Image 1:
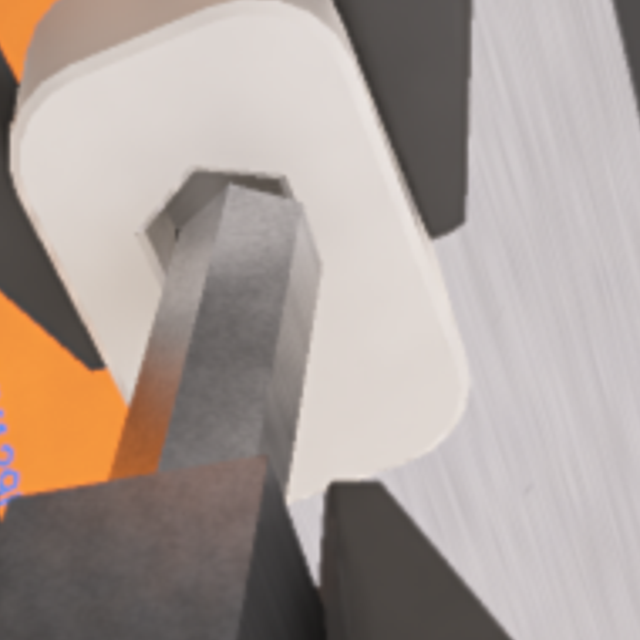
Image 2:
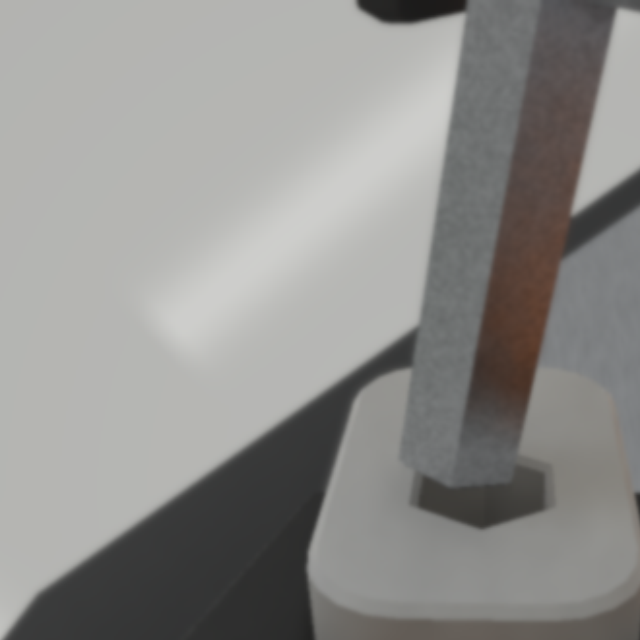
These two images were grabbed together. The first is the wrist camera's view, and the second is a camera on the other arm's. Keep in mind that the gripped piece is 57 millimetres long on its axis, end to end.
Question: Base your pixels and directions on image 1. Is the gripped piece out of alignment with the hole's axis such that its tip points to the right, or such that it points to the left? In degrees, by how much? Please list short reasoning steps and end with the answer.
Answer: Tip at (252, 243)
30 mm back along its center line: (201, 475)
If it were straight, that would be at (272, 450)
The difference has a component of 73.2 px to the left
At about 15.12 px/mm, that's 73.2 / 15.12 = 4.8 mm
Its tail end leans asin(4.8 / 30) = 9° that way, so its tip points to the right
So: 9° right
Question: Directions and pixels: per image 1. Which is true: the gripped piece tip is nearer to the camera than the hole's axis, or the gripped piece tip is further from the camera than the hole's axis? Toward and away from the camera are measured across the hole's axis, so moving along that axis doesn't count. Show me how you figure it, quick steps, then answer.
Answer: Image 1: tip at (252, 243), hole at (226, 243)
Image 2: tip at (457, 460), hole at (483, 484)
Let g be the gap along the axis, d the offset away from image 1's camera, and s the offset to the right in image 1
s ≈ 2.1 mm
In image 1 it looks 0.2 mm out along the axis: 0.45 g + 0.89 d - 0.01 s = 0.2
In image 2 it looks 2.1 mm out along the axis: 0.85 g + 0.49 d + 0.17 s = 2.1
Solving: g = 2.7 mm, d = -1.1 mm
So: Nearer
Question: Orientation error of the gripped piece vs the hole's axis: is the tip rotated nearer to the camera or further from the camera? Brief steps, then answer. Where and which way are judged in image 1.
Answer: Tip at (252, 243)
30 mm back along its center line: (201, 475)
If it were straight, that would be at (272, 450)
The difference has a component of 22.5 px further from the camera
At about 12.47 px/mm, that's 22.5 / 12.47 = 1.8 mm
Its tail end leans asin(1.8 / 30) = 3° that way, so its tip points nearer to the camera
So: Nearer
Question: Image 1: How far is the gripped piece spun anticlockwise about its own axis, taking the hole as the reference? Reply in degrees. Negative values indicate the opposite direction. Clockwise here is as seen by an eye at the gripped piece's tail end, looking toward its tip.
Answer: -5
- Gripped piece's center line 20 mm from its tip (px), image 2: (497, 249)
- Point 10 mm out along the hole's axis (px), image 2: (483, 387)
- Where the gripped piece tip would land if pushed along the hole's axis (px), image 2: (458, 486)
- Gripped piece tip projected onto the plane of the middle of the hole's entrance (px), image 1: (250, 228)
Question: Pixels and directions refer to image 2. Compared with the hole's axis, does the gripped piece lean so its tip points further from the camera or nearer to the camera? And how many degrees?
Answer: 0°
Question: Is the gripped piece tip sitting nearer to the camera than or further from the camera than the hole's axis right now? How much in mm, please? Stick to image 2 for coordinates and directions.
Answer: 0.4 mm nearer
